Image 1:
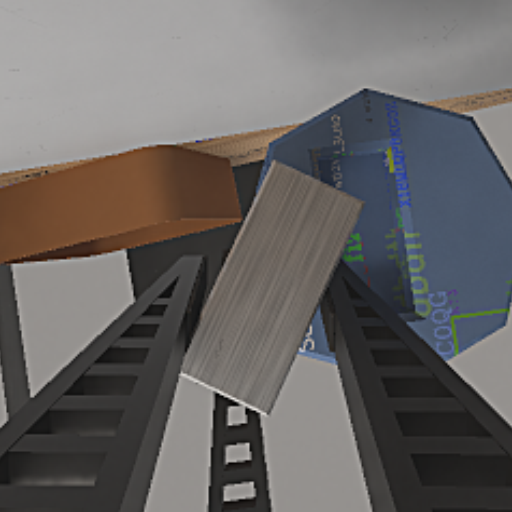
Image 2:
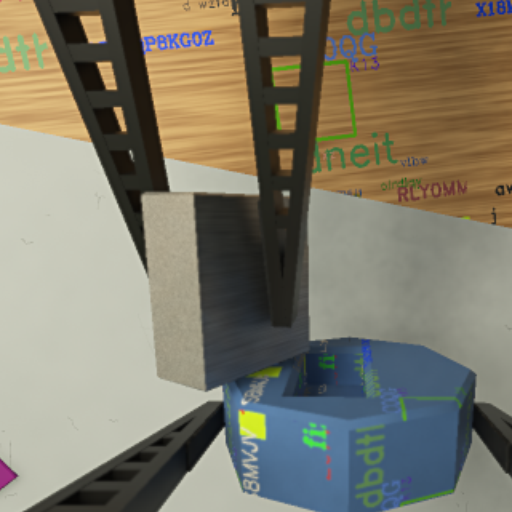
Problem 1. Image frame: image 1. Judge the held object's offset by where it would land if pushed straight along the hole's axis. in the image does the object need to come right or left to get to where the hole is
right

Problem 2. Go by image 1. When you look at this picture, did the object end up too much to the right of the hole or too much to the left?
left

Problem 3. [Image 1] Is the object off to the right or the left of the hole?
It's off to the left.

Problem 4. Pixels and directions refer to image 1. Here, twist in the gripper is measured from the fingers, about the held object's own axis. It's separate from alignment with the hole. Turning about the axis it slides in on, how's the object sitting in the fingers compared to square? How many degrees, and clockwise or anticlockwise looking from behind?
25 degrees clockwise

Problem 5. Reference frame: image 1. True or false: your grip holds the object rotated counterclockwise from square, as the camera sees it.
False

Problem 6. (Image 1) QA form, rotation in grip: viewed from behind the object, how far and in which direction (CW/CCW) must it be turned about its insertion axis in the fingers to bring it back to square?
25° CCW

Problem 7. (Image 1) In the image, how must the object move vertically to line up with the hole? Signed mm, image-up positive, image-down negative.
+9 mm

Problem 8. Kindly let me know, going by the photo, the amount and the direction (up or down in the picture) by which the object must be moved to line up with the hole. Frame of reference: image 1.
Up, 9 mm

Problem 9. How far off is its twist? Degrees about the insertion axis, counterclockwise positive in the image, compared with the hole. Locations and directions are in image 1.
-33
